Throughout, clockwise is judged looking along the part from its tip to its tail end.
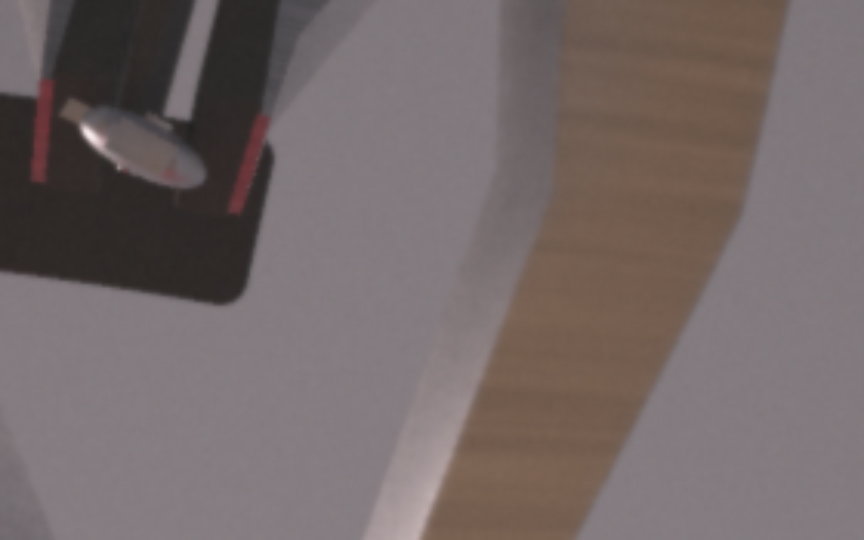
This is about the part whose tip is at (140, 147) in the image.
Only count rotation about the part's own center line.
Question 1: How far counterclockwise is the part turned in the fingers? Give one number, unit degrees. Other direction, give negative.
-20
